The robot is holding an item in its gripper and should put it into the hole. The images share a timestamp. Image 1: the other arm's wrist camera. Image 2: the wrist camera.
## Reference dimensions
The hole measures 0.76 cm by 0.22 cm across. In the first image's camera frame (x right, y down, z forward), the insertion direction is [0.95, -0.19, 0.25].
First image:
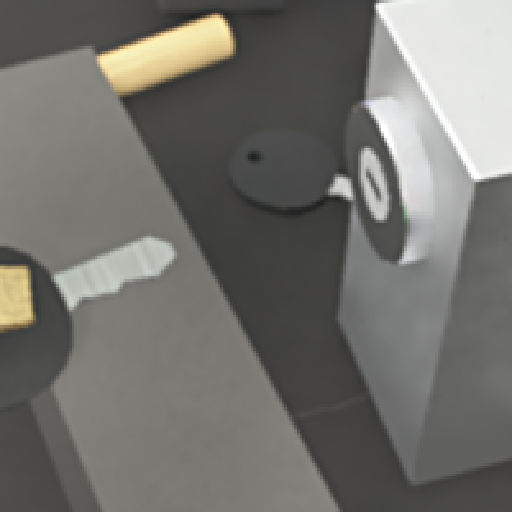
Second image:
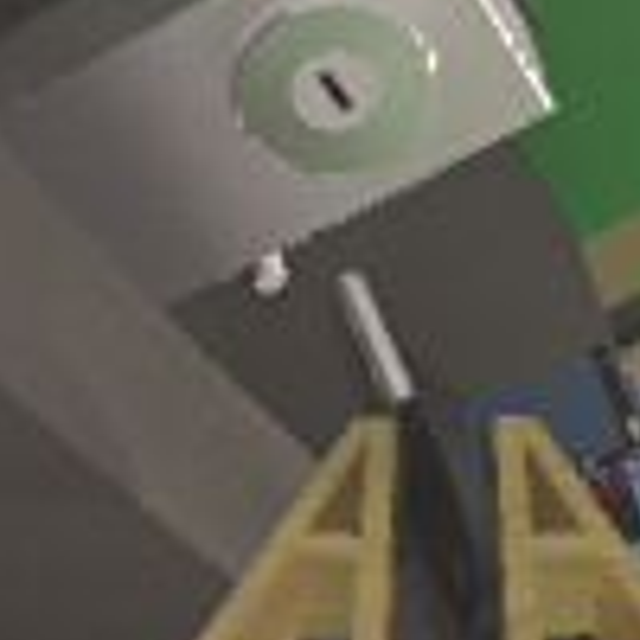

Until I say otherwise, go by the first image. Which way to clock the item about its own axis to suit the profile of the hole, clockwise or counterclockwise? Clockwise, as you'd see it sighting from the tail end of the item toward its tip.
Counterclockwise

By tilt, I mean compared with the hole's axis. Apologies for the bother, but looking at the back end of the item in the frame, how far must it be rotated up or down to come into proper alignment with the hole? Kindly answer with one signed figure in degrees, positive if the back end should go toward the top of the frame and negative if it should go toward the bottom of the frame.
+9.5°

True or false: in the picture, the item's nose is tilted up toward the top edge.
True

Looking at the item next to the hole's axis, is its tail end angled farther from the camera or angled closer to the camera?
Closer

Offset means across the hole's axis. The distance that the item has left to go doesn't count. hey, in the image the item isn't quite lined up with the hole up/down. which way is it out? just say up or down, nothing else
down
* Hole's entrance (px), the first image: [373, 184]
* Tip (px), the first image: [170, 251]
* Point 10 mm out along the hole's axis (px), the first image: [321, 195]
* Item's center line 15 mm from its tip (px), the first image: [96, 282]
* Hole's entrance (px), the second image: [335, 91]
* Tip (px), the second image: [344, 279]
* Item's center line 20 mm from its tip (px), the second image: [399, 404]
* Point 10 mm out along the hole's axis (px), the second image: [339, 129]
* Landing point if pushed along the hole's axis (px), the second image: [329, 113]
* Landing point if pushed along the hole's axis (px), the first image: [377, 205]
